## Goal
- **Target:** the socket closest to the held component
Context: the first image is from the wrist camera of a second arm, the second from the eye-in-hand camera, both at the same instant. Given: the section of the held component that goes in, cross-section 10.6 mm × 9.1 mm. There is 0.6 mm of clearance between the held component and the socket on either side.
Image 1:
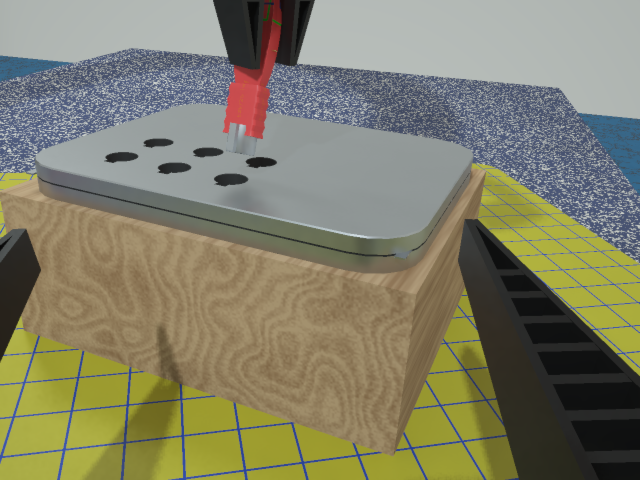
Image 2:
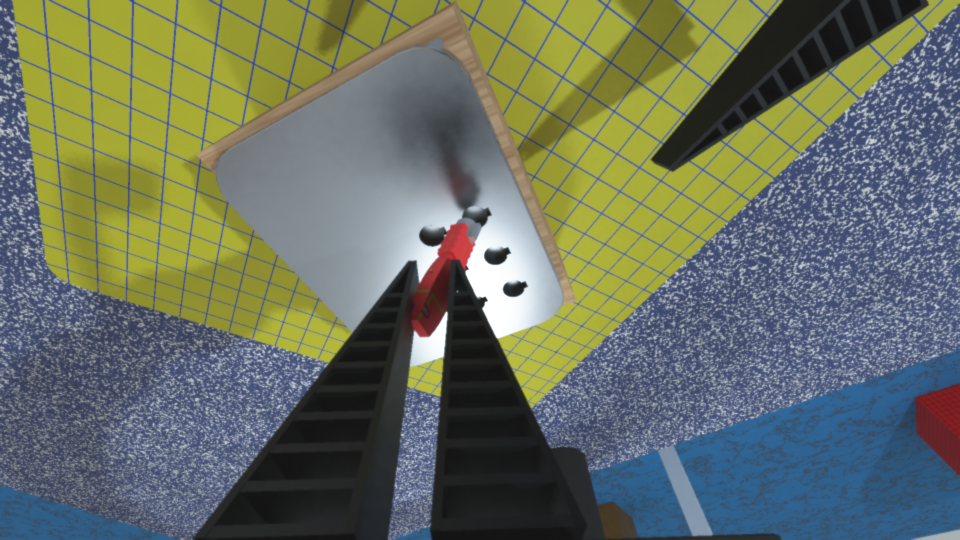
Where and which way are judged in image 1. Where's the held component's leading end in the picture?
(240, 153)
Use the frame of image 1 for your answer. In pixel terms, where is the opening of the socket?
(231, 178)
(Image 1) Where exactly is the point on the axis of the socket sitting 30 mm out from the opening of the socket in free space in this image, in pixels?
(230, 82)
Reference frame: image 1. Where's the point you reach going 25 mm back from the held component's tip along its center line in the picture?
(252, 72)
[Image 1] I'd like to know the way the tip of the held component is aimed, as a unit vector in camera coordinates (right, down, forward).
[-0.16, 0.98, 0.11]
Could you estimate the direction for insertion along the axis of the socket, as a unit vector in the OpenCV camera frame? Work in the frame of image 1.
[-0.06, 0.90, 0.42]
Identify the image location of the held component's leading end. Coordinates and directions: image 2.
(467, 226)
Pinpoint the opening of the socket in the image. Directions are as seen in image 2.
(475, 217)
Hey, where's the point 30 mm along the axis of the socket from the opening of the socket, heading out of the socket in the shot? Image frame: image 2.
(476, 259)
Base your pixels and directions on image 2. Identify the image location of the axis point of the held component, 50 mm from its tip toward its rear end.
(419, 327)
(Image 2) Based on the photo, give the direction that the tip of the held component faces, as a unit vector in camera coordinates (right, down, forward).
[0.28, -0.70, 0.66]
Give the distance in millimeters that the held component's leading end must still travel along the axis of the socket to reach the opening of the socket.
7.9 mm
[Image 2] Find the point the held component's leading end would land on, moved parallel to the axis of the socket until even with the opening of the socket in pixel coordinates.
(467, 216)
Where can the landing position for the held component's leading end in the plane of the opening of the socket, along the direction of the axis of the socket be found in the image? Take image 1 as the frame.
(240, 177)
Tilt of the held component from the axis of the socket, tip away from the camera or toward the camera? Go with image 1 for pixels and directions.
Toward
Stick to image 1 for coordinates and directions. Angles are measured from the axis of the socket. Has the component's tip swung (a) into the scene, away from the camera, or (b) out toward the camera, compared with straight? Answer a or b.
b
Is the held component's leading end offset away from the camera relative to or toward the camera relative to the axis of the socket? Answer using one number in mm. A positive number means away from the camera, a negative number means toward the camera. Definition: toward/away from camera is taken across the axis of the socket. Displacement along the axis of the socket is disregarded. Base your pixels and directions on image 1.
1.4
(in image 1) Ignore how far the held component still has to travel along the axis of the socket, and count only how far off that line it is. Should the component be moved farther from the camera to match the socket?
No
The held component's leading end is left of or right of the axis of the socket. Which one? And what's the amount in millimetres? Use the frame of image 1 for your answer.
Right, 2.8 mm
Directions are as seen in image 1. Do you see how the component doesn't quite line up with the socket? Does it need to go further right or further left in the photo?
It needs to go further left.
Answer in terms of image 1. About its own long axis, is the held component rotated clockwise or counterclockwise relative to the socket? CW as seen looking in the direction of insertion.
Clockwise
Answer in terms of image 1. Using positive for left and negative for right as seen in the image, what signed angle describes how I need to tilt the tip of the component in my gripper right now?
-9°
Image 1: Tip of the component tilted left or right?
Left
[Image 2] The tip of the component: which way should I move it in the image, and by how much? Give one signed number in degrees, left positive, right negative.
17°
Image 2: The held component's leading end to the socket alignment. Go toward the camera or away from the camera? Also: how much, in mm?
Away, 0.4 mm
